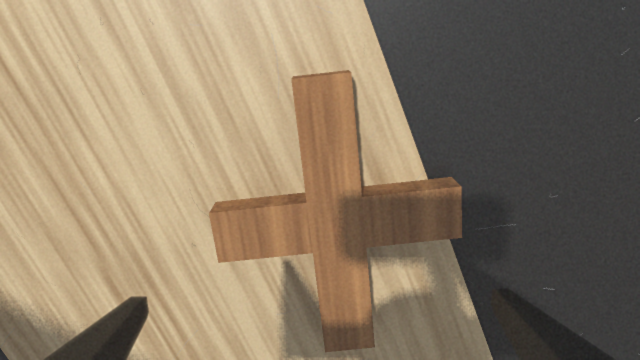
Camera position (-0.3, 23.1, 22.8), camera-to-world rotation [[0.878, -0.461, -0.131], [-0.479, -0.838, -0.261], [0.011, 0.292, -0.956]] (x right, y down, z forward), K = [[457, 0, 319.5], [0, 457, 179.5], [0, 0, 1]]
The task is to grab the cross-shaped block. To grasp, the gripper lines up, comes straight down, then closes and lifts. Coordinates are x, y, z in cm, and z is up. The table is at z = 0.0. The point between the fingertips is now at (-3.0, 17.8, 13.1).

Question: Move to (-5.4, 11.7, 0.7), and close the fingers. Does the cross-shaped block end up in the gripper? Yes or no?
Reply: Yes
